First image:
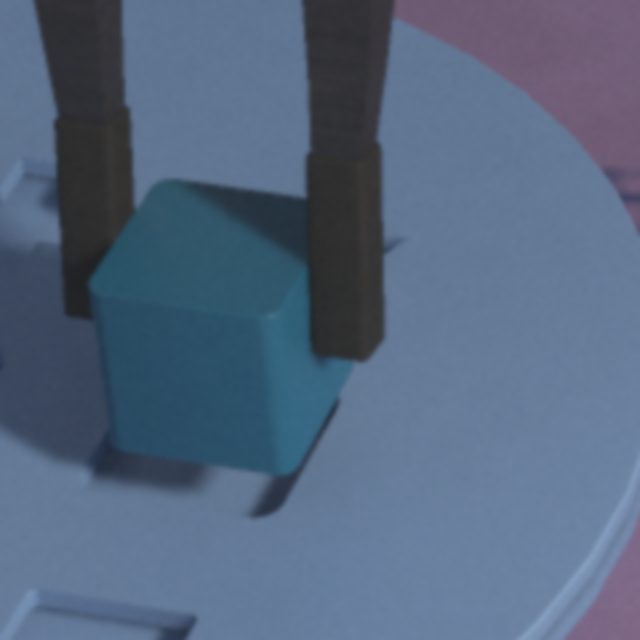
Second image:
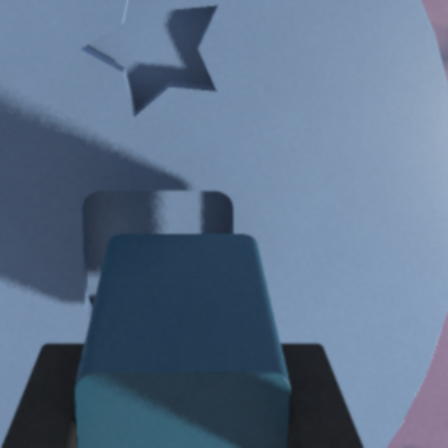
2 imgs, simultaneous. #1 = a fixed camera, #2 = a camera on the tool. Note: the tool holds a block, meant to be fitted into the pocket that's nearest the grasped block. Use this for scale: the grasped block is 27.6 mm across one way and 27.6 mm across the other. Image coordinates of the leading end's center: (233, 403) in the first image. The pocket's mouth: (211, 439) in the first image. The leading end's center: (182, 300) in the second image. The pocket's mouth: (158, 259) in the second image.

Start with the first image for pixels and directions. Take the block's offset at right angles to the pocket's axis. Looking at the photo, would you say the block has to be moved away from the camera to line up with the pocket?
Yes
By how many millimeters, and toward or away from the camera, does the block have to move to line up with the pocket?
3.7 mm away from the camera.
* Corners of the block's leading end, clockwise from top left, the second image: (106, 233), (258, 233), (254, 364), (110, 364)
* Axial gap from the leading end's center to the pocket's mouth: 8.7 mm
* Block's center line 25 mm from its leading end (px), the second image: (182, 443)
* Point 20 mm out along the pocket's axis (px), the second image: (152, 344)
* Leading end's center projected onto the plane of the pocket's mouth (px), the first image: (239, 452)
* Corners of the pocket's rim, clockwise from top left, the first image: (151, 359), (348, 390), (274, 522), (70, 488)
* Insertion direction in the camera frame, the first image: [0.02, 0.81, 0.59]
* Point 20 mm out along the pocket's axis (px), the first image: (197, 326)
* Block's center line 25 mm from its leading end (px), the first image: (216, 260)
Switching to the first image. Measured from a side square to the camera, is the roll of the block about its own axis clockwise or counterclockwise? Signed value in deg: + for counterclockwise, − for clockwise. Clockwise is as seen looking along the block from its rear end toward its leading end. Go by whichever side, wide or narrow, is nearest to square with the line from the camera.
-25
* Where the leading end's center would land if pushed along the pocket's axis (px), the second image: (182, 267)
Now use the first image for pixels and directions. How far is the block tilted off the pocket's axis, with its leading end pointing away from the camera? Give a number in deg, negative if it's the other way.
0
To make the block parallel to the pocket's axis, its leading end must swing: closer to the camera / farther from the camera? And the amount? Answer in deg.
0 deg
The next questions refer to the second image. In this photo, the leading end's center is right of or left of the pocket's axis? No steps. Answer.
Right
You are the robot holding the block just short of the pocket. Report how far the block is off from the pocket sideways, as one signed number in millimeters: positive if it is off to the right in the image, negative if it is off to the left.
+5.0 mm
